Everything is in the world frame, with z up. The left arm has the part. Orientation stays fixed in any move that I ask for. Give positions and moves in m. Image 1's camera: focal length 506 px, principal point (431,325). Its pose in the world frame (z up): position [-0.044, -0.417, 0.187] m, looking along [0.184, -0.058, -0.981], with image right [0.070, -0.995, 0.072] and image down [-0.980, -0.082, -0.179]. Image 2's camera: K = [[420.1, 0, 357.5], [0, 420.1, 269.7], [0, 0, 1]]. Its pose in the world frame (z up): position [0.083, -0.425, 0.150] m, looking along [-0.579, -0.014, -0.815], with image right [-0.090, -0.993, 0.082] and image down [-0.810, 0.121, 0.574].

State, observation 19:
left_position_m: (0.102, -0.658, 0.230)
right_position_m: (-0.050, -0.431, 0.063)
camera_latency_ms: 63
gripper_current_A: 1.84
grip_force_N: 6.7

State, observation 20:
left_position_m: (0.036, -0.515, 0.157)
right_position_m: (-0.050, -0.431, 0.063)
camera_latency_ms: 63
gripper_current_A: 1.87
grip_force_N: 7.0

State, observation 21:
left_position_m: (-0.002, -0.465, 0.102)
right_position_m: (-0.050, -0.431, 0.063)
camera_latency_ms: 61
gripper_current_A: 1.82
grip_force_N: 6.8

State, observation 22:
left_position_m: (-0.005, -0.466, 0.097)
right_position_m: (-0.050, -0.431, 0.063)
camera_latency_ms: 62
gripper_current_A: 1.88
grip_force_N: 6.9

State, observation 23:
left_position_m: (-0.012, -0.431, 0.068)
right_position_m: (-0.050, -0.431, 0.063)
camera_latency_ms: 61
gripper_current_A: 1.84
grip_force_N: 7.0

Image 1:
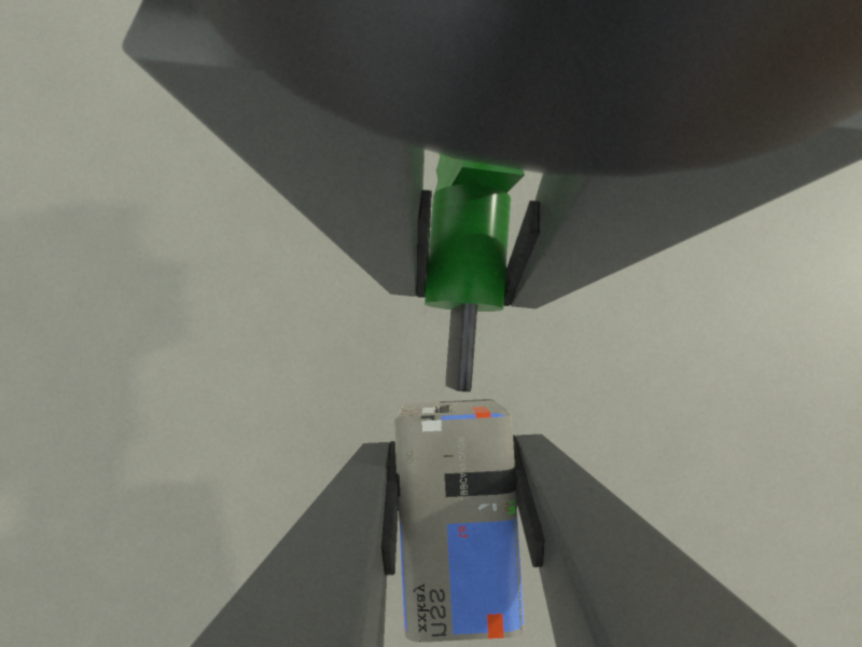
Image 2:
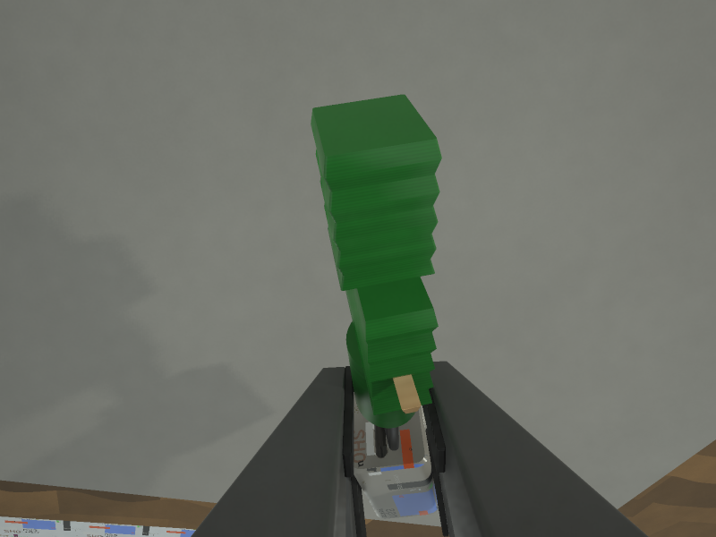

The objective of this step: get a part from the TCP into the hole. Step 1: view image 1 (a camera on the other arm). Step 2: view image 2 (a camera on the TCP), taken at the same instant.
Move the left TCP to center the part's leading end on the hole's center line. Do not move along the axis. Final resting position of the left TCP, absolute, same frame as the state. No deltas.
(-0.012, -0.427, 0.067)
